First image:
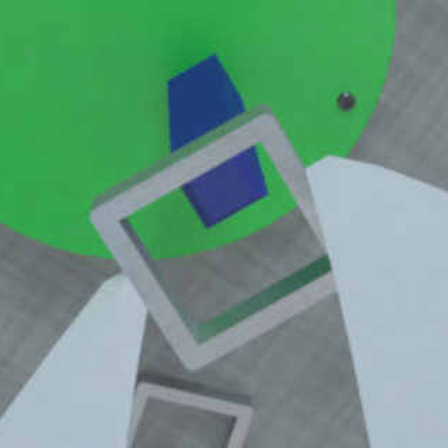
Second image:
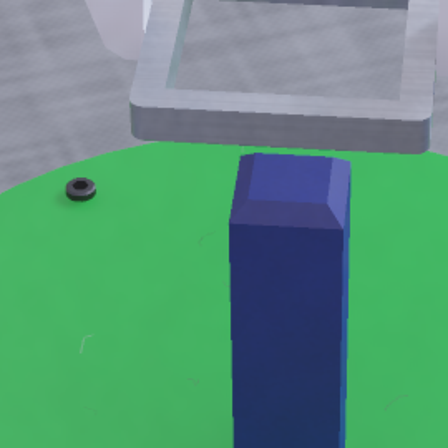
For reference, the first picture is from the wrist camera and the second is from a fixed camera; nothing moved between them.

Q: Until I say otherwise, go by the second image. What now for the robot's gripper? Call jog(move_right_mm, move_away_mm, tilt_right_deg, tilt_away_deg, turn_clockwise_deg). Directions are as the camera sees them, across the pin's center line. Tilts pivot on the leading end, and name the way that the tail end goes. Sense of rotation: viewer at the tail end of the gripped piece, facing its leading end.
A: jog(-0.1, -0.9, 0, 0, 0)
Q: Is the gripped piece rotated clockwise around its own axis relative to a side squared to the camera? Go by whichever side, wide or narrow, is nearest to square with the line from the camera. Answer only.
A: Yes
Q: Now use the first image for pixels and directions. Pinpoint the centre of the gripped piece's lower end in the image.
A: (226, 229)
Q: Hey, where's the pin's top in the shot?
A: (221, 189)
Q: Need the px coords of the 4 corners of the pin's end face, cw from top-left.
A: (186, 181), (231, 156), (255, 196), (211, 221)
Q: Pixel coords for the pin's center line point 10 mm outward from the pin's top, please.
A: (226, 218)
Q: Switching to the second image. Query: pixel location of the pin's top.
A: (290, 177)
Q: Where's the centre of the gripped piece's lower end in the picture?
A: (292, 65)
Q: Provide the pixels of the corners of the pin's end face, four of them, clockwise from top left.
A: (255, 152), (333, 156), (327, 203), (247, 199)
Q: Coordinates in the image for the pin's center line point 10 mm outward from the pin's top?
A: (290, 105)
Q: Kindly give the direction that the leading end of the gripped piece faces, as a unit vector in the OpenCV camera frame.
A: [-0.01, 0.75, 0.66]
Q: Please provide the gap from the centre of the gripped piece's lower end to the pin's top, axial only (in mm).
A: 14.7
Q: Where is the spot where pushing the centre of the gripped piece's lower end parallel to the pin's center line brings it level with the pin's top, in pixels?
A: (291, 173)
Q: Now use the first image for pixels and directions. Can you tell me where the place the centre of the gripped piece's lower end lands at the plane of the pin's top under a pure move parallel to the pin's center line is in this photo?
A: (219, 185)
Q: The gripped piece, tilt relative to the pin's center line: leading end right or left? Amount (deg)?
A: 0 deg
